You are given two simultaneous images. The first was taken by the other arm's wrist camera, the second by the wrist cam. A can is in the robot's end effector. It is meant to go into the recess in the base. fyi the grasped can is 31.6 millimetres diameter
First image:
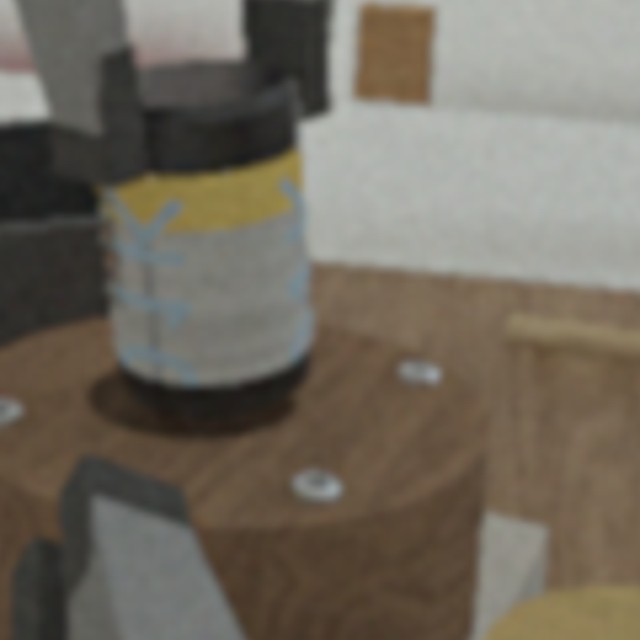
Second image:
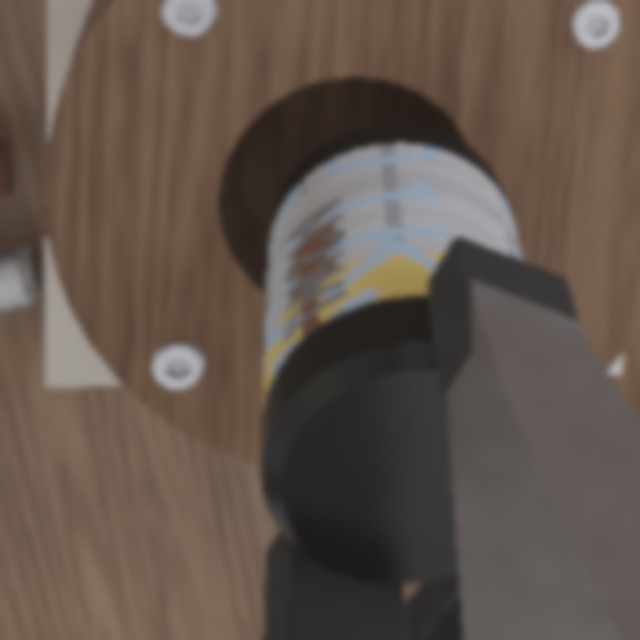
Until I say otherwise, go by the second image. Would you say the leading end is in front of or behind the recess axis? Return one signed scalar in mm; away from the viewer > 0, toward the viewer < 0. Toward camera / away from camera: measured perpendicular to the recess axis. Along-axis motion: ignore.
3

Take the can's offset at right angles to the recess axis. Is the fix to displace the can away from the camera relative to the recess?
No

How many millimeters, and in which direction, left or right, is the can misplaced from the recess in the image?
4 mm, right

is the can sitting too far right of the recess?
yes

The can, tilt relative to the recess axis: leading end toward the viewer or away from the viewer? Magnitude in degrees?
7° toward
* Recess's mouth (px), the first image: (192, 396)
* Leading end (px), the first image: (217, 378)
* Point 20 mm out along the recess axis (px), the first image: (195, 281)
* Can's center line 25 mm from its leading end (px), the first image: (206, 236)
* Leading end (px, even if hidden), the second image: (390, 221)
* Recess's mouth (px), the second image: (350, 199)
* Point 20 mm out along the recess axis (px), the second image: (364, 263)
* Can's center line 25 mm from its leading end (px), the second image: (401, 333)
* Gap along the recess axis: 4 mm
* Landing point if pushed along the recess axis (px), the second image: (387, 208)
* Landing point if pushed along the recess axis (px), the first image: (216, 404)
